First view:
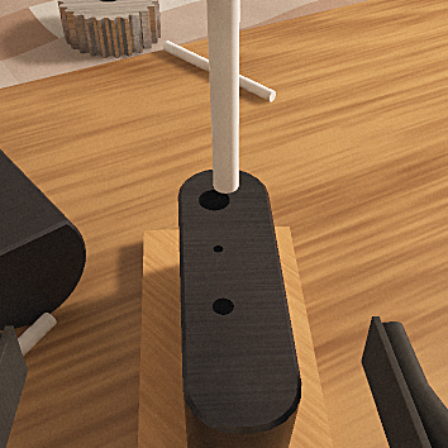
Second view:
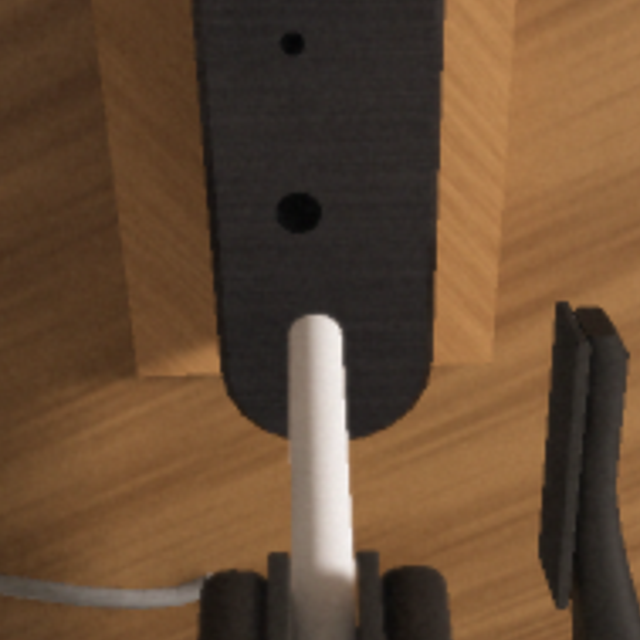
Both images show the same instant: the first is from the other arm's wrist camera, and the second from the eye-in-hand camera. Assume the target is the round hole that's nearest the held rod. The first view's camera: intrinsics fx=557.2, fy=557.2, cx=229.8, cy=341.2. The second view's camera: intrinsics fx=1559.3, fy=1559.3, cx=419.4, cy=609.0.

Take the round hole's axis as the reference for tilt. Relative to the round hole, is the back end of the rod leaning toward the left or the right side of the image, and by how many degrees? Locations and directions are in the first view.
Toward the left side, 2 degrees

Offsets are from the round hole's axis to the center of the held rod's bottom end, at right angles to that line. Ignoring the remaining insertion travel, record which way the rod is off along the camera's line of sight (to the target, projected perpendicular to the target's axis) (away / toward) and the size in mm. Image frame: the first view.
Away, 4.4 mm

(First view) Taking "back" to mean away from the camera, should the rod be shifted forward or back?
forward

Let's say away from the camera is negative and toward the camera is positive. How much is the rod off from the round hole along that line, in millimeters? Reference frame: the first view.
-4.4 mm
